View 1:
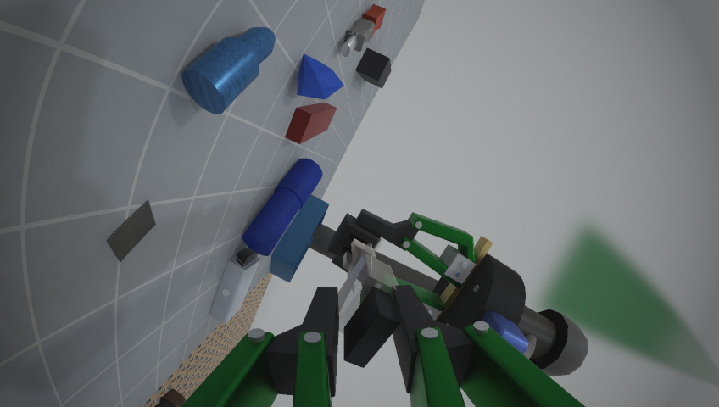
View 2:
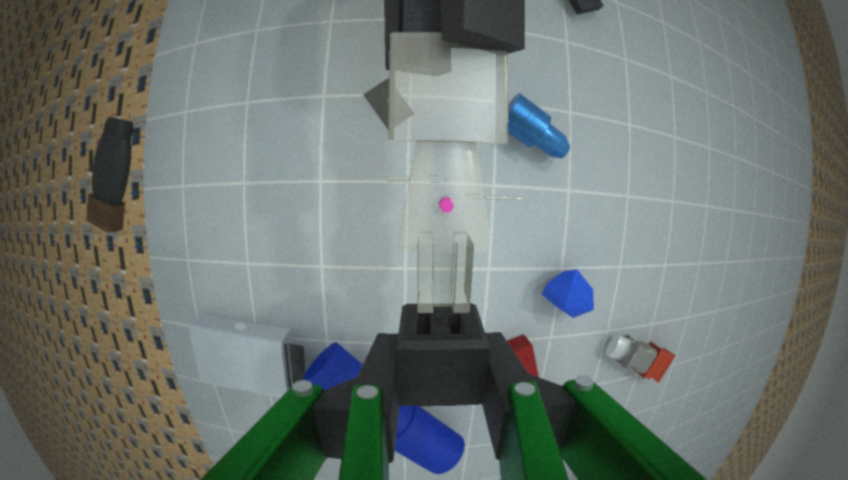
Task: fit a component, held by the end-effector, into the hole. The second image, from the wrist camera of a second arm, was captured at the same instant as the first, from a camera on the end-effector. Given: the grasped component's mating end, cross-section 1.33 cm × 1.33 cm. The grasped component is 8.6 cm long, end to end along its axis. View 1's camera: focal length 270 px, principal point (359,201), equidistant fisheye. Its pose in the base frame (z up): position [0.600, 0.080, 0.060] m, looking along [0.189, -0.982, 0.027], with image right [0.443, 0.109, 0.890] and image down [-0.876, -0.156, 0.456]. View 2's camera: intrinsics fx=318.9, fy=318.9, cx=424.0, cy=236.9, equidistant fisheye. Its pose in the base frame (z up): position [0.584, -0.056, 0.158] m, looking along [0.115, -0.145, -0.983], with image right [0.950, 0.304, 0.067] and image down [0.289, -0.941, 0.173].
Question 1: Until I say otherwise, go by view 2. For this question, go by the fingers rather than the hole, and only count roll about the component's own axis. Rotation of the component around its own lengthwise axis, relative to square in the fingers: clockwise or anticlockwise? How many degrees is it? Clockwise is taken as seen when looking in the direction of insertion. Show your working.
Across its tip, its midline runs from (419,301) to (465,301)
Square in the fingers, that would run from (422,307) to (460,296)
So it's rolled about 31° clockwise
Answer: 31° clockwise
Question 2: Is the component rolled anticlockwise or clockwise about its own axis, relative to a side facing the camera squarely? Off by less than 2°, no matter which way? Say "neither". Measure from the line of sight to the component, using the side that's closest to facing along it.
anticlockwise
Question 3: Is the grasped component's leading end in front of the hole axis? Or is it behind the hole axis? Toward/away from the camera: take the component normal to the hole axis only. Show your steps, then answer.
View 2: tip at (442,302), hole at (439,321)
View 1: tip at (358,252), hole at (355,247)
Let g be the gap along the axis, d the offset away from view 2's camera, and s the offset to the right in view 2
s ≈ 0.6 mm
In view 2 it looks 5.4 mm out along the axis: 0.87 g + 0.5 d = 5.4
In view 1 it looks 1.8 mm across the axis (right is positive): -0.79 d + 0.61 s = 1.8
Solving: g = 7.3 mm, d = -1.8 mm
Answer: in front
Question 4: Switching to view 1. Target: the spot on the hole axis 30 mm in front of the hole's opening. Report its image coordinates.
(356,266)
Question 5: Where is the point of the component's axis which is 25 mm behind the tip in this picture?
(360,268)
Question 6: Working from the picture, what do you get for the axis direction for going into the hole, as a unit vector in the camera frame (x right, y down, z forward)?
[-0.04, -0.16, 0.99]
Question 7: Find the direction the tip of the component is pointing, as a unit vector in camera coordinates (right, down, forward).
[-0.05, -0.15, 0.99]
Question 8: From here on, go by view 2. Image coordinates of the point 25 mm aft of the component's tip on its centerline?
(445,210)
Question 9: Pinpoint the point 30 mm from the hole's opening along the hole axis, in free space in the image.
(441,218)
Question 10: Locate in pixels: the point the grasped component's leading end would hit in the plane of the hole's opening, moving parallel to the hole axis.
(441,324)
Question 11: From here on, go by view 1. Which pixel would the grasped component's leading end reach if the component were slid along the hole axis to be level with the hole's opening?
(357,248)
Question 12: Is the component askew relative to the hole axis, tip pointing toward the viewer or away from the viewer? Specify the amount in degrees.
0°
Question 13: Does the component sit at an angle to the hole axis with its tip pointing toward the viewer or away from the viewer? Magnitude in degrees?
0°
